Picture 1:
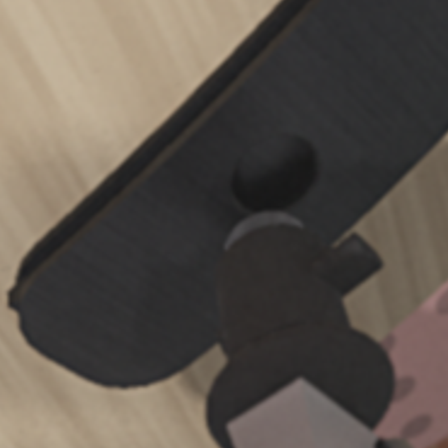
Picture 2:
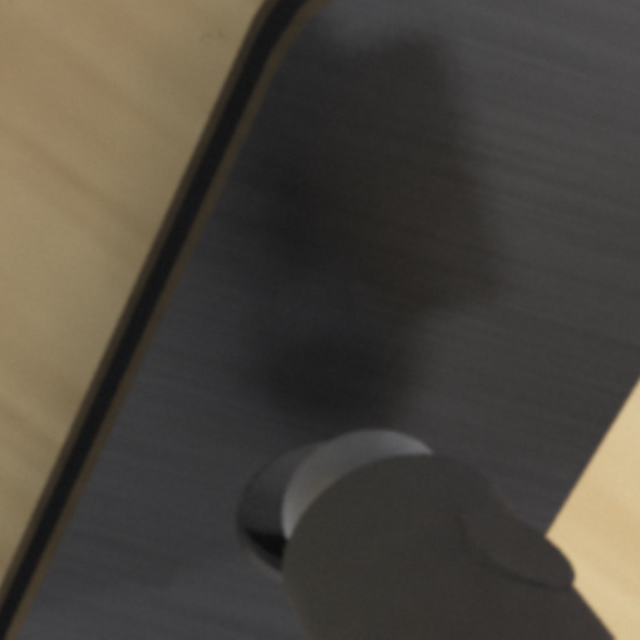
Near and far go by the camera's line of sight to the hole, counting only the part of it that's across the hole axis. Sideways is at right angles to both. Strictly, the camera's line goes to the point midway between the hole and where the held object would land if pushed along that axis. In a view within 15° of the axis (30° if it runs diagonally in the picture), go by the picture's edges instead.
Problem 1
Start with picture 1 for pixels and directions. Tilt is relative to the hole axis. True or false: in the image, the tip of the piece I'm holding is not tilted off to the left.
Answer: True

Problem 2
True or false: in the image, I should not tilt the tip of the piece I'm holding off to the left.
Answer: False

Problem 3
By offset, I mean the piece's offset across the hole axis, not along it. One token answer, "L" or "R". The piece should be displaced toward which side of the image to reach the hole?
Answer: R

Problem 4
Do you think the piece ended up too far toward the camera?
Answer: No
